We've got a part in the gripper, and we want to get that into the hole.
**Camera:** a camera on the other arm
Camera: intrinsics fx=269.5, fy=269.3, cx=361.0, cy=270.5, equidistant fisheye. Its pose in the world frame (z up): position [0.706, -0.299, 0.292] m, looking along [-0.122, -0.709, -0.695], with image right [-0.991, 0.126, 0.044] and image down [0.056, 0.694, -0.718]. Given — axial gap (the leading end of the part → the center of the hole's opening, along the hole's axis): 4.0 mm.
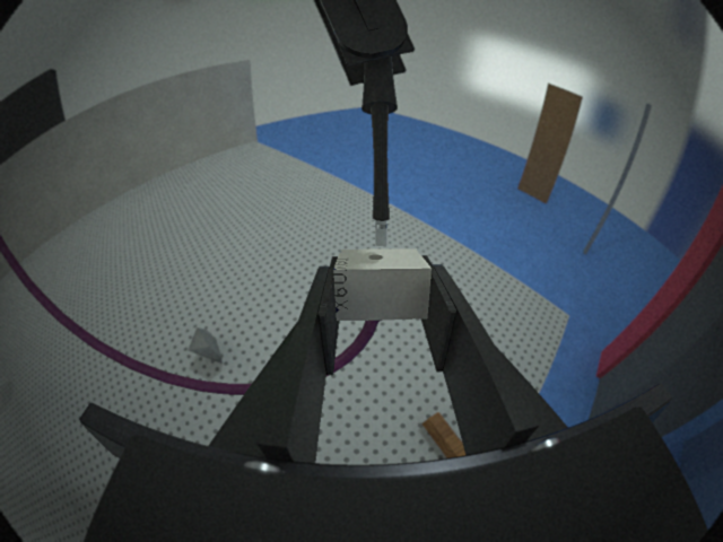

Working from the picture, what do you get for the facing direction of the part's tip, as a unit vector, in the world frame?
[0.00, 0.44, -0.90]

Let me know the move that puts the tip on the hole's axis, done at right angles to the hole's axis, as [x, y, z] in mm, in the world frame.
[1.8, 0.2, 0.1]

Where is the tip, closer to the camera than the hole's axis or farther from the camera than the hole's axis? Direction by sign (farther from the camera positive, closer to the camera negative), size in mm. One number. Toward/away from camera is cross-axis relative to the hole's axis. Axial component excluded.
0.6

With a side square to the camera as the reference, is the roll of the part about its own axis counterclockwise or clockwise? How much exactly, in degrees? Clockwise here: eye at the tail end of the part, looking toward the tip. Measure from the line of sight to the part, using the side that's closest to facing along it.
Can't tell exactly from this view: somewhere between 17.0° clockwise and 13.0° counterclockwise. I'd look again from closer, or from another side.

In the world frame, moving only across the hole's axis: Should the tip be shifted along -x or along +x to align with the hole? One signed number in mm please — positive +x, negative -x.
1.8

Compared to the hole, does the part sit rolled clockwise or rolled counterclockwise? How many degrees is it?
Hard to tell from this view: somewhere between 14.0° clockwise and 16.0° counterclockwise. I'd look again from closer, or from another side.

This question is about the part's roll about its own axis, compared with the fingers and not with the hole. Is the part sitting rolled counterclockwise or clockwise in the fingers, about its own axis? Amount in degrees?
Can't tell exactly from this view: probably between 24.0° clockwise and 6.0° counterclockwise. A closer look or another angle would help.

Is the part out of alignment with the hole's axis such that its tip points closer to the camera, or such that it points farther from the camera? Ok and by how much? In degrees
0.0°

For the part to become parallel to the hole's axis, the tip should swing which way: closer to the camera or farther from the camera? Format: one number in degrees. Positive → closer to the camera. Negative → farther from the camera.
0.0

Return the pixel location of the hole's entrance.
[375, 257]

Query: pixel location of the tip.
[381, 244]

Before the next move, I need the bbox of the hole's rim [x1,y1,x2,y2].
[368, 254, 382, 259]

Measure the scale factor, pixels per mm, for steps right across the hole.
3.1

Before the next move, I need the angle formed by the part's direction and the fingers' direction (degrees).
17.1

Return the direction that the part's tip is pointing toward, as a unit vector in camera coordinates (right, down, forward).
[0.02, 0.95, 0.31]

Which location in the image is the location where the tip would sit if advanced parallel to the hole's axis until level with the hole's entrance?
[381, 256]
